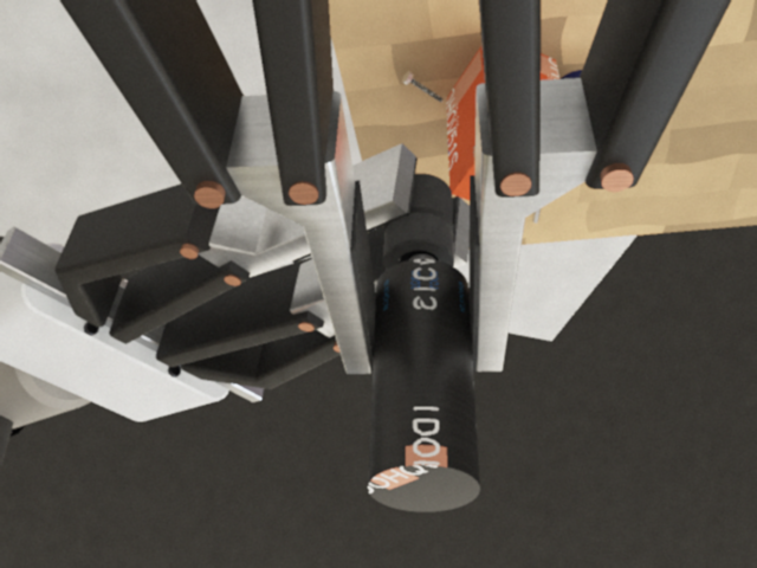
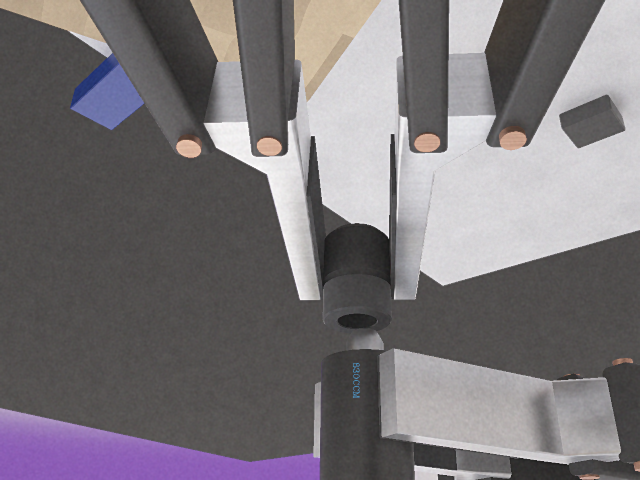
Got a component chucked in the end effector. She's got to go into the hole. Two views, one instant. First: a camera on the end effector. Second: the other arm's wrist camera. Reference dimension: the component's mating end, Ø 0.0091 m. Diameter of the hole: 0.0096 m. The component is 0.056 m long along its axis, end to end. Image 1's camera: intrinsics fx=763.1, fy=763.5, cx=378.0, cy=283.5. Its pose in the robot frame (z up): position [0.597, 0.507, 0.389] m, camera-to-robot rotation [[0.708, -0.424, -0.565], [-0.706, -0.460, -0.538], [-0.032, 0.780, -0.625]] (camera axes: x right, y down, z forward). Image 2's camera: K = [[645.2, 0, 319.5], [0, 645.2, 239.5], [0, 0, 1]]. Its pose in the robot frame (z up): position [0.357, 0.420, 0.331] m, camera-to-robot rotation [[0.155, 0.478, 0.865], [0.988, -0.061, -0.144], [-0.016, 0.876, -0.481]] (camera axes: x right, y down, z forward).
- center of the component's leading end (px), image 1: [422, 263]
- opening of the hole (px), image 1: [418, 264]
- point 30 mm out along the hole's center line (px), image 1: [418, 372]
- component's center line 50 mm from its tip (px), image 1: [423, 461]
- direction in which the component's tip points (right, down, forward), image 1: [0.03, -0.78, 0.63]
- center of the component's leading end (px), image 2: [364, 332]
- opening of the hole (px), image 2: [357, 321]
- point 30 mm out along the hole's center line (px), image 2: [358, 448]
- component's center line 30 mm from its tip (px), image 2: [366, 460]
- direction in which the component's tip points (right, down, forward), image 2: [0.02, -0.88, 0.48]
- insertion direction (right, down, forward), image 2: [0.02, -0.87, 0.49]
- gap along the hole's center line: 2.0 mm
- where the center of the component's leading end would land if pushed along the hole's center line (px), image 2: [364, 325]
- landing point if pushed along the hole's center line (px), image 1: [422, 256]
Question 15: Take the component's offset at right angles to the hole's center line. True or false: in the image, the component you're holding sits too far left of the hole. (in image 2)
False
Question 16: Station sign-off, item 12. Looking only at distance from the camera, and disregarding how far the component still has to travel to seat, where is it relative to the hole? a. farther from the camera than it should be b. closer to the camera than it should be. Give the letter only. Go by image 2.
a
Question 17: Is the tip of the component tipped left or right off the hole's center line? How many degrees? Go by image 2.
0 degrees
